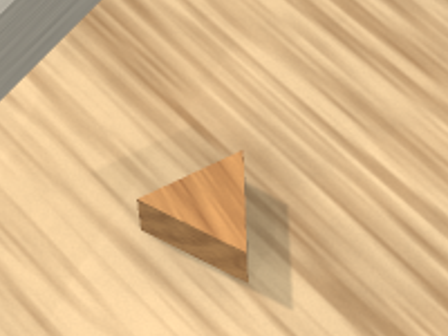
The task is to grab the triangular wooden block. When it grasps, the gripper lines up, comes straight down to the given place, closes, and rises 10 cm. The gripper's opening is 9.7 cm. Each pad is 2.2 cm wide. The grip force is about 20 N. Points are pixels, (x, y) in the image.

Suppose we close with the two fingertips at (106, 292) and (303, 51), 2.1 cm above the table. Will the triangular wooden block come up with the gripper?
No.
